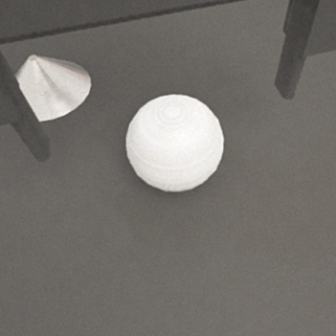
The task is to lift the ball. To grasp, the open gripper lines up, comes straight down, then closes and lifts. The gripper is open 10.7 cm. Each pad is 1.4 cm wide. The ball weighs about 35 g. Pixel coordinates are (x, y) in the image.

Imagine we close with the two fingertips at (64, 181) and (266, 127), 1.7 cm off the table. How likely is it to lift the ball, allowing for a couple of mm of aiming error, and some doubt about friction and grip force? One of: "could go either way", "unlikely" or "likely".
likely
